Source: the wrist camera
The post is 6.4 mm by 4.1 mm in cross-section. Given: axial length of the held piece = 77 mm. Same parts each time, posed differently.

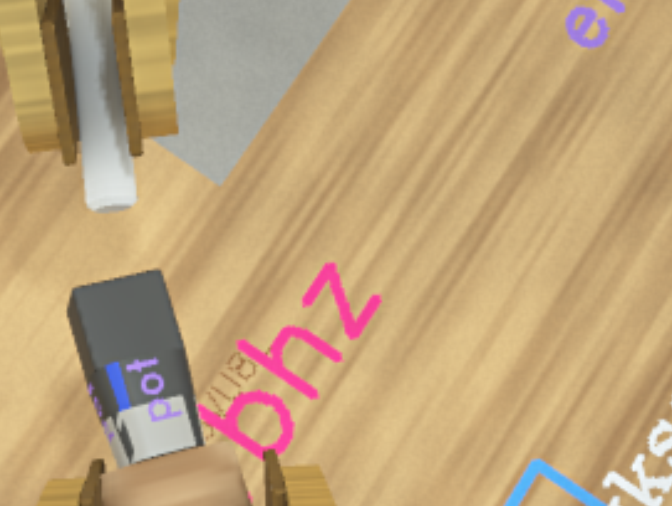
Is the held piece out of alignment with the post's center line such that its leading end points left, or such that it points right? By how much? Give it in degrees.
10° left

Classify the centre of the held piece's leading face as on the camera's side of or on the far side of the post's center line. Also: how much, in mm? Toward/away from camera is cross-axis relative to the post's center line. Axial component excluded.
2.1 mm to the far side

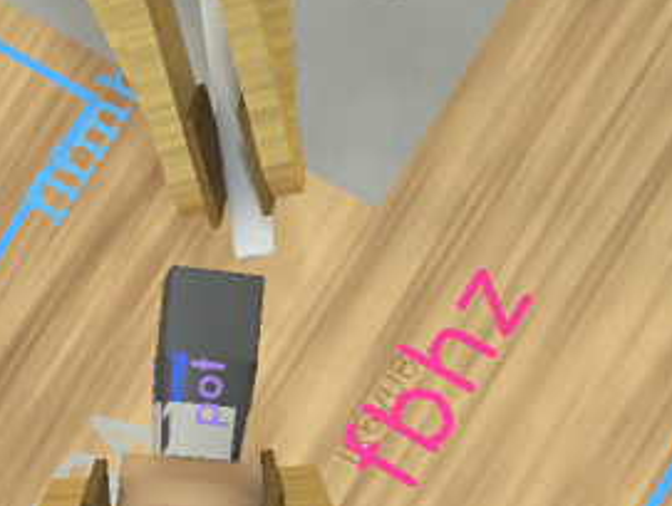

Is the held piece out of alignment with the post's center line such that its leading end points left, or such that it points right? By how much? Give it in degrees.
13° right

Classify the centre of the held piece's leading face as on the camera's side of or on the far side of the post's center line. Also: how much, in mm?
34.3 mm to the camera's side

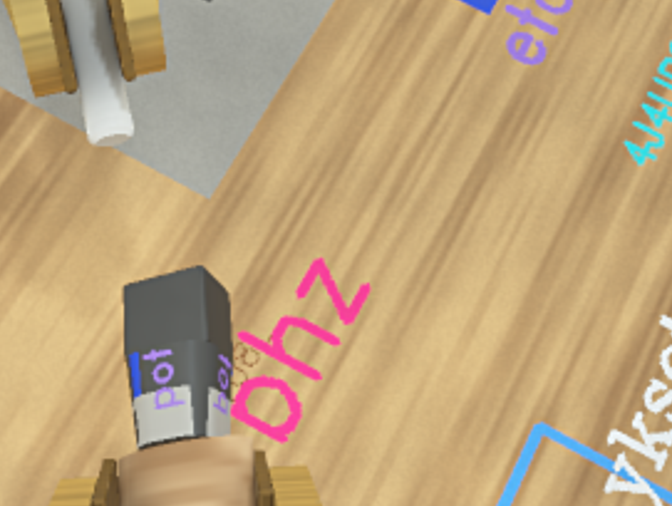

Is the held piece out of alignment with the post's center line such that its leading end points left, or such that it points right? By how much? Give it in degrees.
9° right

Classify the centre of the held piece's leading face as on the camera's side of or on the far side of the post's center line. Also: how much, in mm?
1.2 mm to the far side

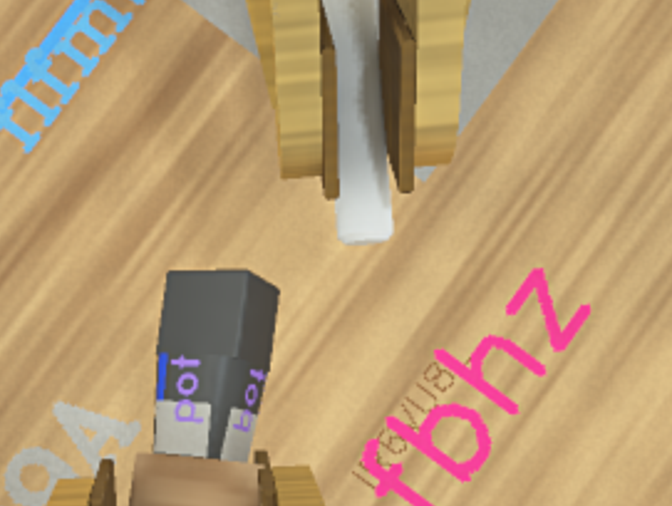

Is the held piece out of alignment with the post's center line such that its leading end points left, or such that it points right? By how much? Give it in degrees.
11° right

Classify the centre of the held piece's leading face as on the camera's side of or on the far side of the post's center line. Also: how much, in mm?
6.2 mm to the far side
